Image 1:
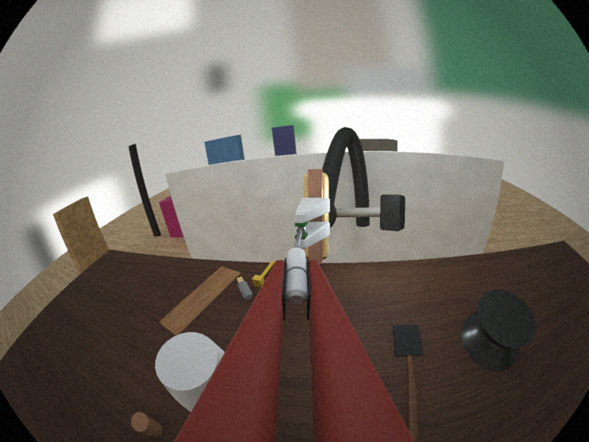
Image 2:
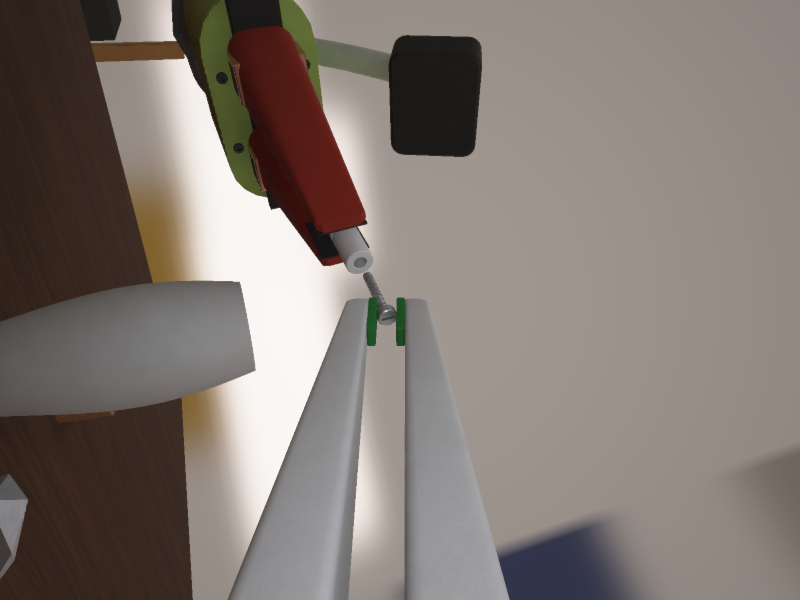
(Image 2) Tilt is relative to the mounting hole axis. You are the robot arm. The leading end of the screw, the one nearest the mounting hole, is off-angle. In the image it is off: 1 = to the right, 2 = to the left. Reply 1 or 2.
1
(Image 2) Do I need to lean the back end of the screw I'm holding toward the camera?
No.
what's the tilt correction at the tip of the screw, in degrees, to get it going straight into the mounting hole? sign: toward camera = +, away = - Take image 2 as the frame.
+8°
